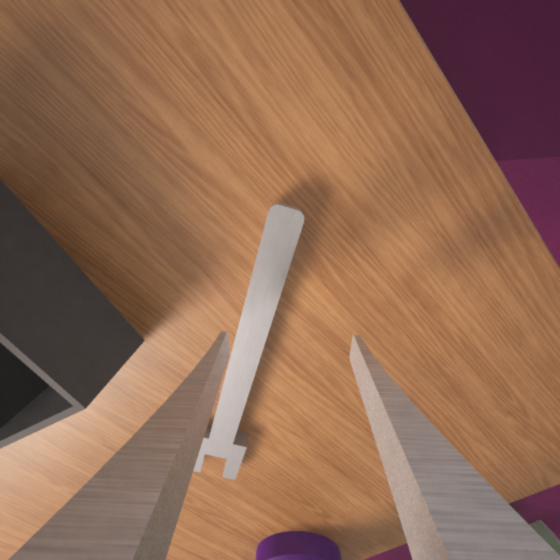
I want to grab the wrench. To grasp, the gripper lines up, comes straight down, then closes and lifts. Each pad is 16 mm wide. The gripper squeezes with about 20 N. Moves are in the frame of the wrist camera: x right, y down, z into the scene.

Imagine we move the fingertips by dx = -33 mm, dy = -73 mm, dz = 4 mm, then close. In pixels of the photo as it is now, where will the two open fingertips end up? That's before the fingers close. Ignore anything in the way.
(168, 202) and (286, 204)

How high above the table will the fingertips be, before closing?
1 mm

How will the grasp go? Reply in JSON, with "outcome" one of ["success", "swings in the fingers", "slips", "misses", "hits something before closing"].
{"outcome": "hits something before closing"}

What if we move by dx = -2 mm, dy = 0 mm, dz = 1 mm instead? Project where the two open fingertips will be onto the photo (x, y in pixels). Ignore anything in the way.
(225, 341) and (347, 345)

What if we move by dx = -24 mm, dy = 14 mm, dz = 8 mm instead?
(186, 365) and (301, 368)
